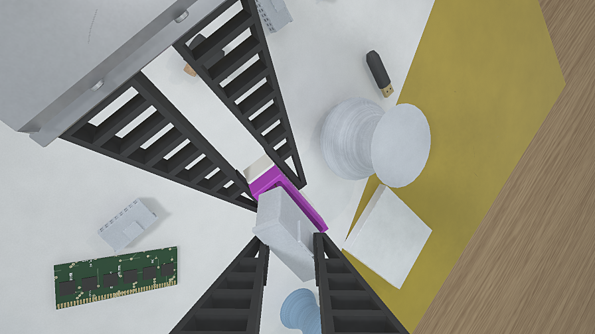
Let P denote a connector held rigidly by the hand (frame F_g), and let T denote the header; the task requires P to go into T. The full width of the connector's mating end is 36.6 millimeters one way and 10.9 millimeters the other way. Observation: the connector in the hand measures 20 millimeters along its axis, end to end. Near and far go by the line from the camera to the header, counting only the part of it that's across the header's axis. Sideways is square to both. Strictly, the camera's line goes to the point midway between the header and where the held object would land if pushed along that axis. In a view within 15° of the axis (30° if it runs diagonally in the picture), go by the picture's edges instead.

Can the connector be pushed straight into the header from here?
Not yet. Tilt the connector's rear end 20.3° to the right and 5.6° nearer to the camera, pivoting on its leading end. Twist it 2.1° anticlockwise, as seen from its rear end. Move the connector 0.8 mm to the right and 2.6 mm further from the camera. Then push it straight in.
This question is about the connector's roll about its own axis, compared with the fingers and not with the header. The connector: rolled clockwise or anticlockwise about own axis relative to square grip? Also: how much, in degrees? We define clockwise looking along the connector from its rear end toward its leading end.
anticlockwise, 31.2°
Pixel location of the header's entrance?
(293, 213)
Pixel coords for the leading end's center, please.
(292, 216)
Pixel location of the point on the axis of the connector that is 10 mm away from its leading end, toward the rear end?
(292, 235)
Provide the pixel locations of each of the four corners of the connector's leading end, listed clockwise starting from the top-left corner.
(257, 194), (280, 185), (323, 236), (302, 243)
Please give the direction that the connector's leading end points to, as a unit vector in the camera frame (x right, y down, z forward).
[0.00, -0.66, 0.75]
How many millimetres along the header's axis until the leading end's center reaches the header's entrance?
4.8 mm
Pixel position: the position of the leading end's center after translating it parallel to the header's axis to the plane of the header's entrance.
(289, 210)
